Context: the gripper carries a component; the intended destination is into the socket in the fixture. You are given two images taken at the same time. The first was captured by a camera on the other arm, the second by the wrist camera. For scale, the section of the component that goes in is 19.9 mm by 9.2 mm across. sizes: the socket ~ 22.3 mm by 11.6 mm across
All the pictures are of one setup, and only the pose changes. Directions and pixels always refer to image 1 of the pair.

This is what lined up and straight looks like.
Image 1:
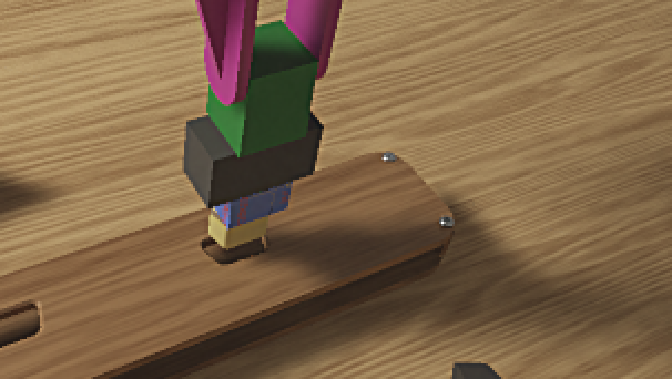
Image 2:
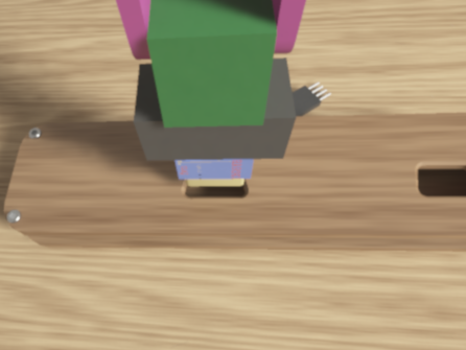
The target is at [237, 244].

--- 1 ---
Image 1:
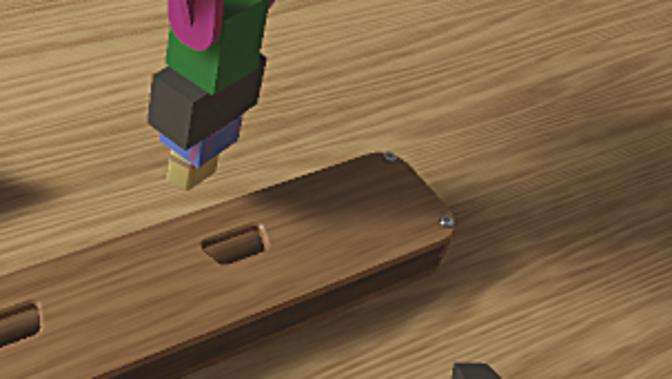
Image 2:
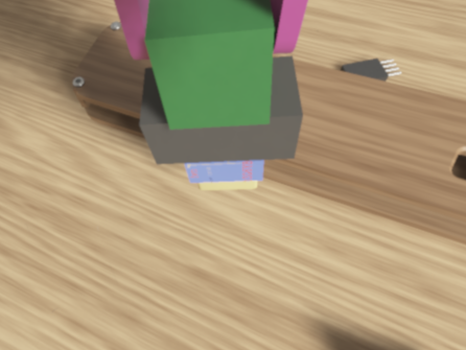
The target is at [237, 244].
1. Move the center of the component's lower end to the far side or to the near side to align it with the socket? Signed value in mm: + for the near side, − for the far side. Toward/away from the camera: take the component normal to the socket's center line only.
+29

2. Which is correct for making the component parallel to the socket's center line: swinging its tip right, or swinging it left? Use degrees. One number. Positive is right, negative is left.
+3
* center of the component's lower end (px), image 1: [193, 175]
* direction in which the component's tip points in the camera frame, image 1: [-0.13, 0.76, 0.63]

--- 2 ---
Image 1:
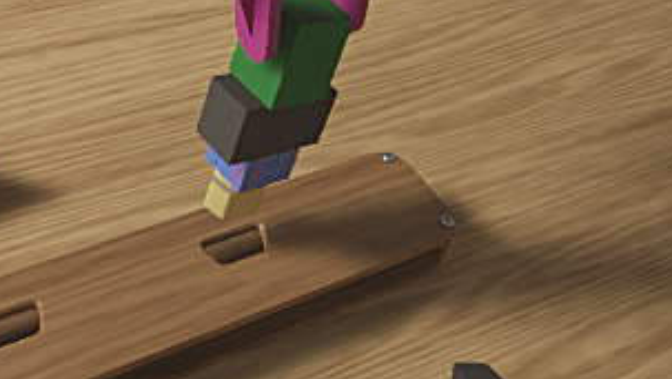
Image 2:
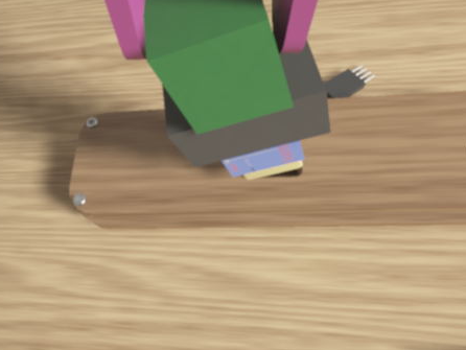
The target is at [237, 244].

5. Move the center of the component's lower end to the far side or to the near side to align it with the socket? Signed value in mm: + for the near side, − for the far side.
+5

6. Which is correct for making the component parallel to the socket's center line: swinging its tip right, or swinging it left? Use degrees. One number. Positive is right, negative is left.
+9
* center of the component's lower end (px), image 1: [233, 206]
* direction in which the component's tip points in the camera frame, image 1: [-0.25, 0.81, 0.54]

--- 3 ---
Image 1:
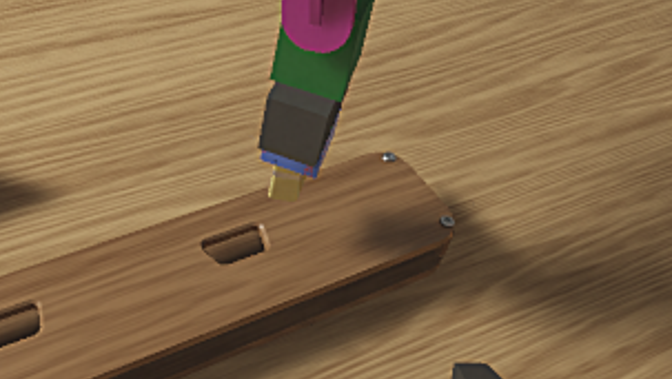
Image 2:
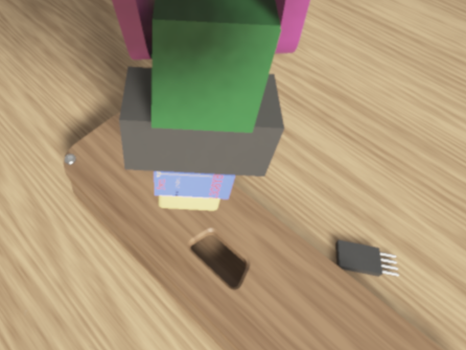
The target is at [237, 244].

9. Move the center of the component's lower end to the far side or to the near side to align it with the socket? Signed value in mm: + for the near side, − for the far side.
+11

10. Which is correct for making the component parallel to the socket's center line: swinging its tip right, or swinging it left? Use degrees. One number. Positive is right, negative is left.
+1
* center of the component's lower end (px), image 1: [289, 182]
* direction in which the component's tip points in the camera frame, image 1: [-0.09, 0.72, 0.68]
